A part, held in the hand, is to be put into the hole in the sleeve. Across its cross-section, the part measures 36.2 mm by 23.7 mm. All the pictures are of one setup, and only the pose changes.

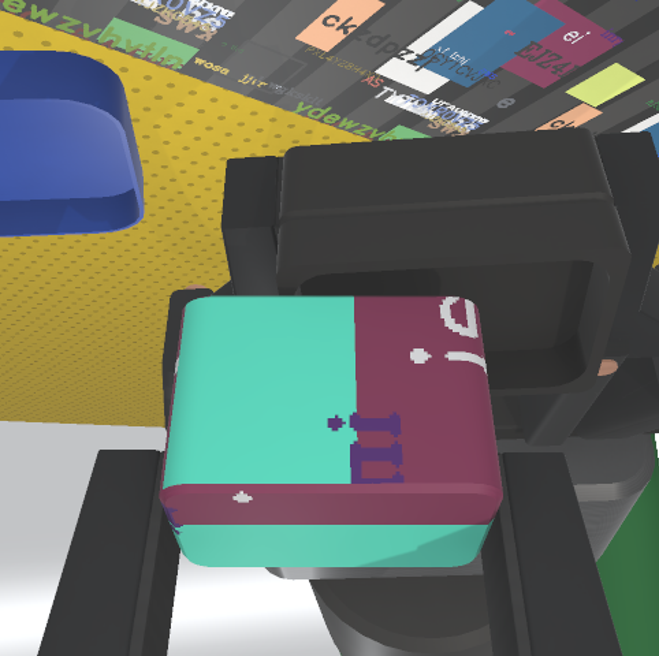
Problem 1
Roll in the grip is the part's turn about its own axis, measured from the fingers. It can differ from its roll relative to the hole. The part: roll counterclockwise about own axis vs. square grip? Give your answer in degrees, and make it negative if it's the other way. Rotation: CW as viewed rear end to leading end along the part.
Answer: 0

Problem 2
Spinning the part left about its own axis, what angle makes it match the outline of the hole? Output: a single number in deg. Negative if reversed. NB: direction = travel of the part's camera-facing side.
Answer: 5

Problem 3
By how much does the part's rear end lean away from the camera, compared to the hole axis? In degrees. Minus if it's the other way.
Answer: 4

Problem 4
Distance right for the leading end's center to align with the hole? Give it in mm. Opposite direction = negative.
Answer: 15.4
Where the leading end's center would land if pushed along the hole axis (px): (330, 341)
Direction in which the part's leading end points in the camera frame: [0.00, -0.82, 0.58]

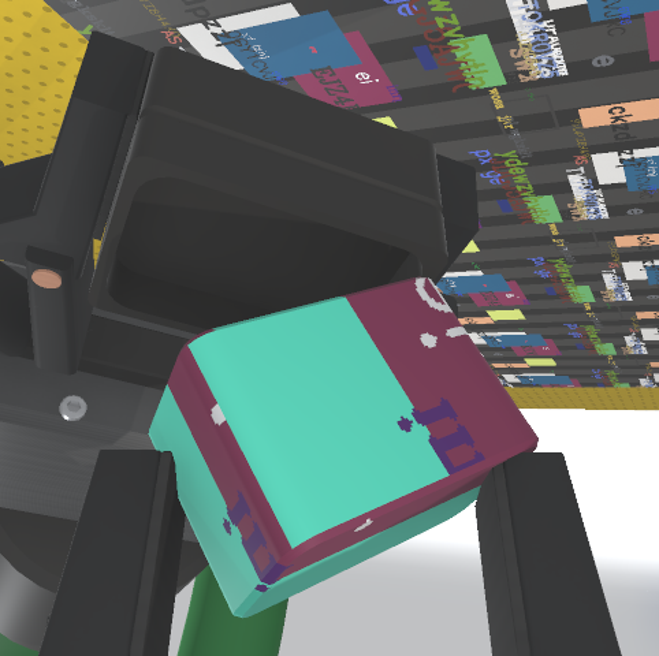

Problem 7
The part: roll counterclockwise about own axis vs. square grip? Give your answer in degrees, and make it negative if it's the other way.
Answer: -24

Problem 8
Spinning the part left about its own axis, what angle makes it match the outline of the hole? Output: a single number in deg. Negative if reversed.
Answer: -3

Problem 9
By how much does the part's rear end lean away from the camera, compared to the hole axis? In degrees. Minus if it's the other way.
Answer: 11

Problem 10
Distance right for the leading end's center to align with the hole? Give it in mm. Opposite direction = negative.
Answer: -4.3
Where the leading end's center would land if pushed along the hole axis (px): (294, 288)
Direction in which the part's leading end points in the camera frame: [-0.48, -0.79, 0.38]

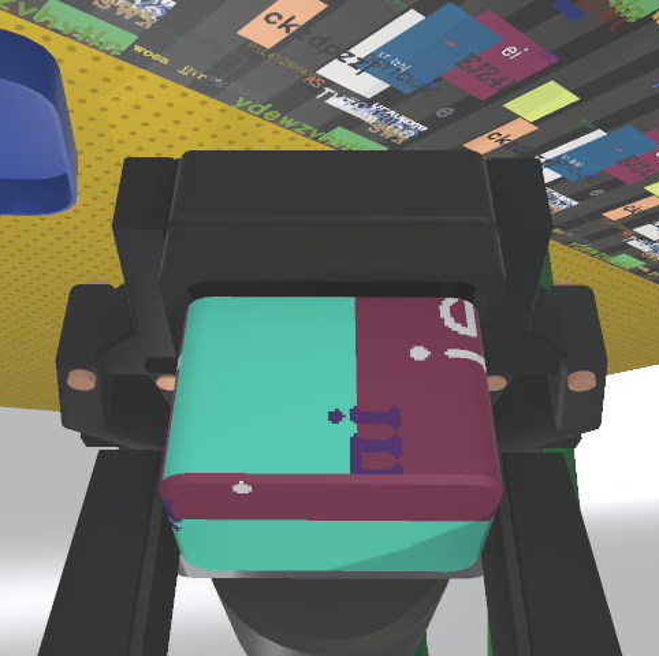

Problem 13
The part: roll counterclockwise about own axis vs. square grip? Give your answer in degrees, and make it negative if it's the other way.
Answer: 0

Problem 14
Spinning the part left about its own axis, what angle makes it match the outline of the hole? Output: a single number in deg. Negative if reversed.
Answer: 0

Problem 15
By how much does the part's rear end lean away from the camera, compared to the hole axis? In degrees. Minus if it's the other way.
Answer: 0

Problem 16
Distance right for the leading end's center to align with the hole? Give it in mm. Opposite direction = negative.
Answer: 0.0
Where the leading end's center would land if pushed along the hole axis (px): (331, 349)
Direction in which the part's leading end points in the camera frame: [0.01, -0.78, 0.63]

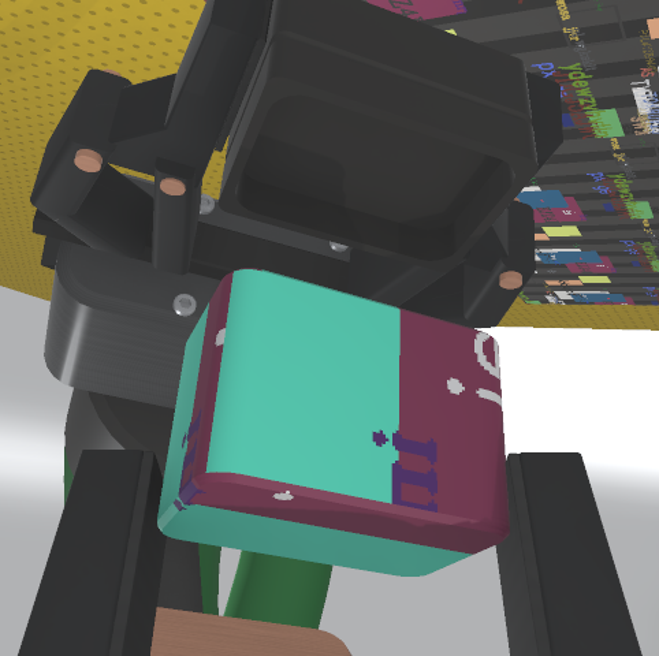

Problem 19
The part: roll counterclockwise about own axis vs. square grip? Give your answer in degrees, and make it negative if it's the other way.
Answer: -23

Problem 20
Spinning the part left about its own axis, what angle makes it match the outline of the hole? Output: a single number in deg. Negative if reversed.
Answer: 2

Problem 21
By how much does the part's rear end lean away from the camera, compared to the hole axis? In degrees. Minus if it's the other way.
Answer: 2

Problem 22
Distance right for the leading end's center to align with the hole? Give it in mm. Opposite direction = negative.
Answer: 3.8
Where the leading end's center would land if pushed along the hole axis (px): (346, 173)
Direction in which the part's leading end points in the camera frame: [0.05, -0.86, 0.51]
